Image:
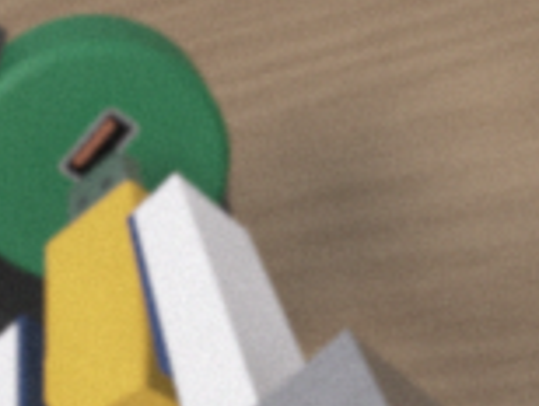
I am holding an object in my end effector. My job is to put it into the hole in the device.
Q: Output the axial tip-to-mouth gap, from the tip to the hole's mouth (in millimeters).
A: 8.1 mm

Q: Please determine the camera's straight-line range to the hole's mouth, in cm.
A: 14.4 cm

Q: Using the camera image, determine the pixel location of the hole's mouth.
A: (98, 147)

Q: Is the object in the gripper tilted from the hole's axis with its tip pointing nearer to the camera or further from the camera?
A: nearer

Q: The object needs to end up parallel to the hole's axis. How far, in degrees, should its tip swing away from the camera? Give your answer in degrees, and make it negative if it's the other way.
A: +10.1

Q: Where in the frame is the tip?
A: (103, 176)

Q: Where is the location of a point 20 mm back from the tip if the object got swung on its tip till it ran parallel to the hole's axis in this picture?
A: (117, 244)

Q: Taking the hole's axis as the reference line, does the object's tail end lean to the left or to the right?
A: left

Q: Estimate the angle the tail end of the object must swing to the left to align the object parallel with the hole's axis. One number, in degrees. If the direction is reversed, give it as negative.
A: -4.6
